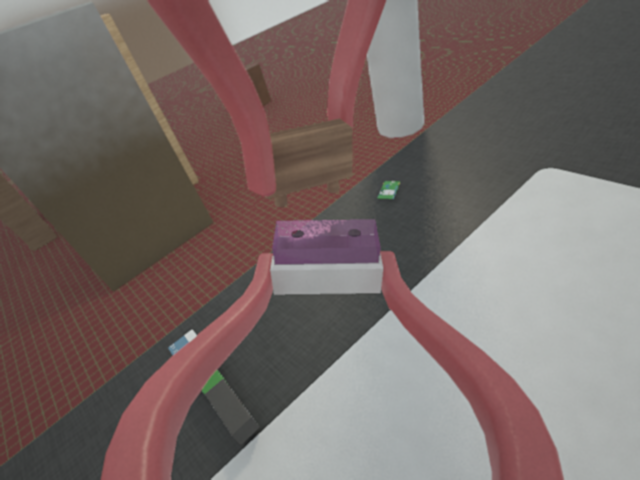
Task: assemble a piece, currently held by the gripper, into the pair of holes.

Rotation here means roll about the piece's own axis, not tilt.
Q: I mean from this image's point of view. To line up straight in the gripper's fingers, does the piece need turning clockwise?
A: No

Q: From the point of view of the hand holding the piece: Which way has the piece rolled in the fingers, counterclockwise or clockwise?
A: Clockwise
